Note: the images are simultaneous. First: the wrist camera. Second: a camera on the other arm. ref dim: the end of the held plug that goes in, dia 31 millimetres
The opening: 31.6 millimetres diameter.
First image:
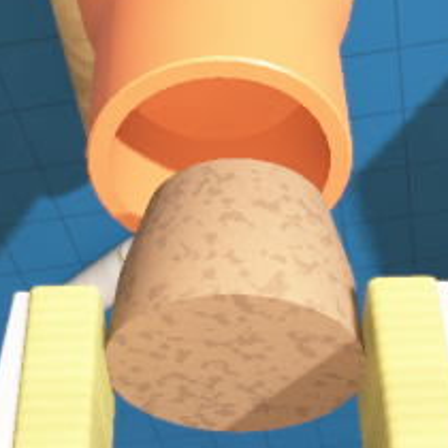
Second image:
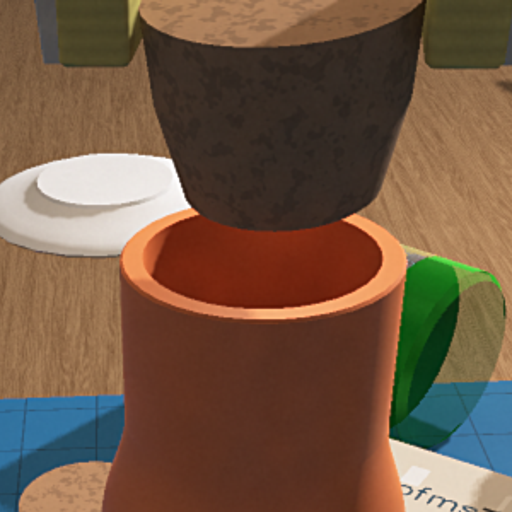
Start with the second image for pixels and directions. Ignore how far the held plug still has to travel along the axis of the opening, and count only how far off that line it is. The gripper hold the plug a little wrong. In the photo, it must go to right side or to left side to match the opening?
Left side
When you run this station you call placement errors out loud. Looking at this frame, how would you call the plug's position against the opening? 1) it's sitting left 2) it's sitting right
2
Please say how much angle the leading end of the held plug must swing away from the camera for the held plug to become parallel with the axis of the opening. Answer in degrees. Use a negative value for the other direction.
-5
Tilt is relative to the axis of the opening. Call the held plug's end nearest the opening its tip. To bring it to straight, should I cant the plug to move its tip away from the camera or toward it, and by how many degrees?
Tip toward the camera, 5°
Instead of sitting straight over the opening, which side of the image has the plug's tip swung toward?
Right
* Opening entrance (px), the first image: (219, 167)
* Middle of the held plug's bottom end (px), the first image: (237, 221)
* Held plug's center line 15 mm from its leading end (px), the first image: (235, 311)
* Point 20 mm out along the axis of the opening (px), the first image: (222, 272)
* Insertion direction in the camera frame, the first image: [-0.03, -0.79, 0.61]
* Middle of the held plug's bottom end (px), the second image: (281, 182)
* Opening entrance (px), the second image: (261, 254)
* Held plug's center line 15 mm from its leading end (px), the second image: (281, 66)
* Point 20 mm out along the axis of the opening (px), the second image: (267, 103)
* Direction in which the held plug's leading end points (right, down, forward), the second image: [0.11, 0.75, 0.65]
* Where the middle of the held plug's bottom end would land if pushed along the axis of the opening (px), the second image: (278, 256)
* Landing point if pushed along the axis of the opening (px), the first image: (235, 170)
